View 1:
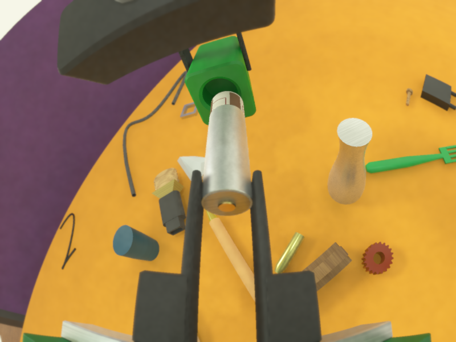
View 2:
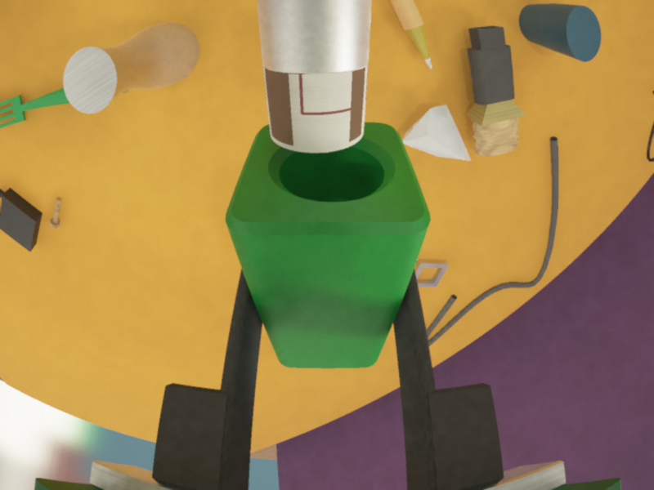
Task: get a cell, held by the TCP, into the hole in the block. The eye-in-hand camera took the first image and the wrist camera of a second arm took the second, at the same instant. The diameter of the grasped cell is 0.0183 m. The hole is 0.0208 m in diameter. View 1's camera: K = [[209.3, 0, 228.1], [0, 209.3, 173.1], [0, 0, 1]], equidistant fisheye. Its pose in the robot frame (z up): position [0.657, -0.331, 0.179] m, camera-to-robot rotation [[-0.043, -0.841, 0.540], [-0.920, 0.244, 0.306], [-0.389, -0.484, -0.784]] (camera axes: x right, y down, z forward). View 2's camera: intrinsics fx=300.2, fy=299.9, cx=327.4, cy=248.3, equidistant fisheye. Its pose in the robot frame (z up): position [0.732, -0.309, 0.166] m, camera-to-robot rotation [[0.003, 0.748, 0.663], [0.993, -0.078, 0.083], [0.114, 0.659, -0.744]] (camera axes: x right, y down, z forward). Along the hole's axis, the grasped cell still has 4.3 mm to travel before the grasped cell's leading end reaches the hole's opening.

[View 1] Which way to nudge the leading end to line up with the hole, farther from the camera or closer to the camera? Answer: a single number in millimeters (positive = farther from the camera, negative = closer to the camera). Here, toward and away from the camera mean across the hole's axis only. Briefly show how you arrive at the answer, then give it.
View 1: leading end at (227, 104), hole at (220, 95)
View 2: leading end at (316, 131), hole at (331, 161)
Let g be the gap along the axis, d the offset away from view 1's camera, and s the offset to the right in view 1
s ≈ 4.3 mm
In view 1 it looks 5.0 mm out along the axis: 0.48 g + 0.88 d - 0.03 s = 5.0
In view 2 it looks 6.1 mm out along the axis: 0.84 g + 0.51 d + 0.17 s = 6.1
Solving: g = 4.3 mm, d = 3.5 mm
Answer: -3.5
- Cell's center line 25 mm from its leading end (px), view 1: (227, 132)
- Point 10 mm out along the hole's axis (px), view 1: (219, 104)
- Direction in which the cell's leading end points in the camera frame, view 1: [0.00, -0.77, 0.64]
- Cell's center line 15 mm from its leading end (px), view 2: (315, 58)
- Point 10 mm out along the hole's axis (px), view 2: (332, 114)
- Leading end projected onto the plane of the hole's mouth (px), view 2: (317, 149)
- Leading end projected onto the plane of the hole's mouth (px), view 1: (227, 101)
